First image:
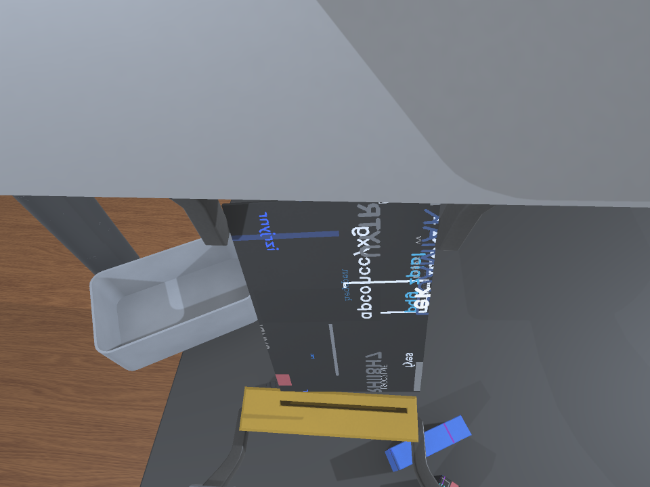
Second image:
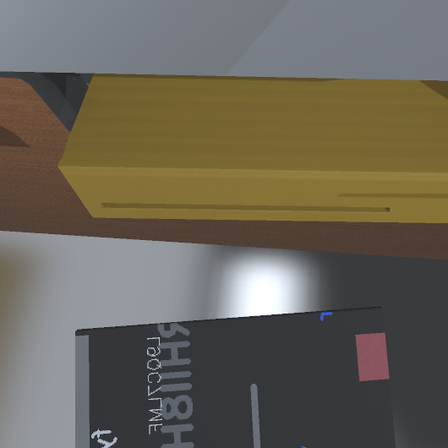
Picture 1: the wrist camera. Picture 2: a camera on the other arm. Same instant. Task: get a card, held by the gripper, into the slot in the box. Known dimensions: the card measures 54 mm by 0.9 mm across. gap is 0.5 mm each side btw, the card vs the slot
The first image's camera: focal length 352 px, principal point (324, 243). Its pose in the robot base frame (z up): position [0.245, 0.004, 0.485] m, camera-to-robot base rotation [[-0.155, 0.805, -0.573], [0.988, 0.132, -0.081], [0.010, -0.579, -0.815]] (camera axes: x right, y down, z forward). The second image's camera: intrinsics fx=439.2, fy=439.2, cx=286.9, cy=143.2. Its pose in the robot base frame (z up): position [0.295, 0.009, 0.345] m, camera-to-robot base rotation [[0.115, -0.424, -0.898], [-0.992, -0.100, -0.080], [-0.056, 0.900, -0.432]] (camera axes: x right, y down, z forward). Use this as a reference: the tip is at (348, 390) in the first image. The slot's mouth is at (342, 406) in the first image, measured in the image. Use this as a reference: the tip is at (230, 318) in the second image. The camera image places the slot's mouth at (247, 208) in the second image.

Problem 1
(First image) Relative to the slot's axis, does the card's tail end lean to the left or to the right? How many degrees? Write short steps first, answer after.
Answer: Tip at (348, 390)
50 mm back along its center line: (339, 301)
If it were straight, that would be at (351, 388)
The difference has a component of 10.5 px to the left
At about 3.54 px/mm, that's 10.5 / 3.54 = 3.0 mm
Its tail end leans asin(3.0 / 50) = 3° that way, so its tip points to the right
Answer: Left, 3°
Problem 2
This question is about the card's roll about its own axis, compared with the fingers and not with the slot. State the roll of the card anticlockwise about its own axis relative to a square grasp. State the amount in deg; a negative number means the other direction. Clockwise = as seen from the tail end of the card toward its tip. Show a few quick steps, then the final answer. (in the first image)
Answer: Across its tip, its midline runs from (284, 390) to (415, 391)
Square in the fingers, that would run from (284, 392) to (415, 388)
So it's rolled about 2° clockwise
Answer: -2
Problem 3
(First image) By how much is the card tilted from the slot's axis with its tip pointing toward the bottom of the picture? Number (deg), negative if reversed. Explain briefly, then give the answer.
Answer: Tip at (348, 390)
50 mm back along its center line: (339, 301)
If it were straight, that would be at (351, 388)
The difference has a component of 90.2 px toward the top of the picture
At about 3.64 px/mm, that's 90.2 / 3.64 = 24.8 mm
Its tail end leans asin(24.8 / 50) = 30° that way, so its tip points toward the bottom of the picture
Answer: +30
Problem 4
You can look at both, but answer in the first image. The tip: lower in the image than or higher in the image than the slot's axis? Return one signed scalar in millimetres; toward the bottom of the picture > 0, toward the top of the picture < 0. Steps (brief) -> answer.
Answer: Tip at (348, 390), slot at (342, 406)
Gap along the axis ≈ 18.5 mm
Pushed straight in, it lands at (348, 391)
Its miss has a component of 15.4 px toward the top of the picture
Scale that way ≈ 2.51 px/mm
Offset = 15.4 / 2.51 = 6.1 mm
Answer: -6.1
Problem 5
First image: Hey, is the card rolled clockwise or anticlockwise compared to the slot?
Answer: Anticlockwise
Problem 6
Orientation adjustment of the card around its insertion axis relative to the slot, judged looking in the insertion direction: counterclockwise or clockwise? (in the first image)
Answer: clockwise
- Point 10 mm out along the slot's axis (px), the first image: (342, 407)
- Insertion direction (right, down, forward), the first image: [0.05, 0.40, 0.92]
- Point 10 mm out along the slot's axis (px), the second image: (243, 258)
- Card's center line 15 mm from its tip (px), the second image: (234, 409)
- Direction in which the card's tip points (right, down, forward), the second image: [-0.07, -0.99, 0.14]
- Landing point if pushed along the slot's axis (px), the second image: (237, 223)
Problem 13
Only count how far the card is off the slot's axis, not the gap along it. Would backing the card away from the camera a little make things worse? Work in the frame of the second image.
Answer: Yes
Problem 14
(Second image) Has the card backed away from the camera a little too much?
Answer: Yes
